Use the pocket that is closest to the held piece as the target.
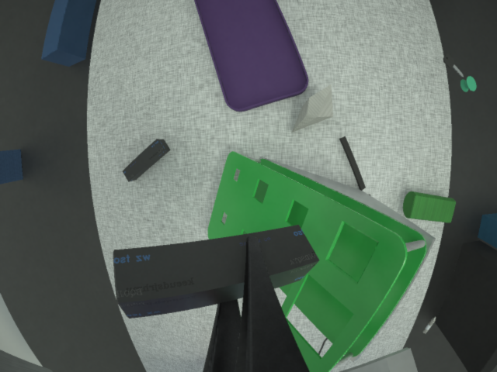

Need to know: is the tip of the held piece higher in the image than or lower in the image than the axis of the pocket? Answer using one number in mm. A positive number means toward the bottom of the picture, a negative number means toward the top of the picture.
-1.9
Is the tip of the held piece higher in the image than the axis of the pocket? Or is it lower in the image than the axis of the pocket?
higher
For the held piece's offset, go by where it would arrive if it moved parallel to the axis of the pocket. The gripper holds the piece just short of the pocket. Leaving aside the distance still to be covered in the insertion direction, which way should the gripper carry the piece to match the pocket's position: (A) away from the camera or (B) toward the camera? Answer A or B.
B
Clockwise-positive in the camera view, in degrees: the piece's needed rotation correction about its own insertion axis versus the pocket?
-25°
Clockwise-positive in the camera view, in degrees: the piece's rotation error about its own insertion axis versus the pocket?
25°
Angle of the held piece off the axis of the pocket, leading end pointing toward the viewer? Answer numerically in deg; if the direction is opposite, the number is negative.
+9
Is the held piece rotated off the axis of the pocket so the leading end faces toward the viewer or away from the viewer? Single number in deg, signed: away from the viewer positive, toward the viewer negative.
-9
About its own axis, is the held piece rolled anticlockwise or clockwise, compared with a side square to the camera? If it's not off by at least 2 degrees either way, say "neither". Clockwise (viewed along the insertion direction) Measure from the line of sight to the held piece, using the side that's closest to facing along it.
anticlockwise
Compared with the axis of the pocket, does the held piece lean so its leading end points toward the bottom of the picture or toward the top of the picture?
up
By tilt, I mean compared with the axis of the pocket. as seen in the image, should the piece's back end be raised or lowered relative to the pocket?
it should be raised.
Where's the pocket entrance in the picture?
(350, 251)
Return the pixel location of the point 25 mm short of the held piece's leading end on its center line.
(254, 264)
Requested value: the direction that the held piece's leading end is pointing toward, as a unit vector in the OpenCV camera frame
[0.90, -0.06, 0.44]
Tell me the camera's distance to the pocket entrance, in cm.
14.4 cm
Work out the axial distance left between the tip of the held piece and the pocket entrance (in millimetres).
39.5
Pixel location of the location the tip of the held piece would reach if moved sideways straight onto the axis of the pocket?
(305, 256)
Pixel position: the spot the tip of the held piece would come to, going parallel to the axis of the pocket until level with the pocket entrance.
(345, 249)
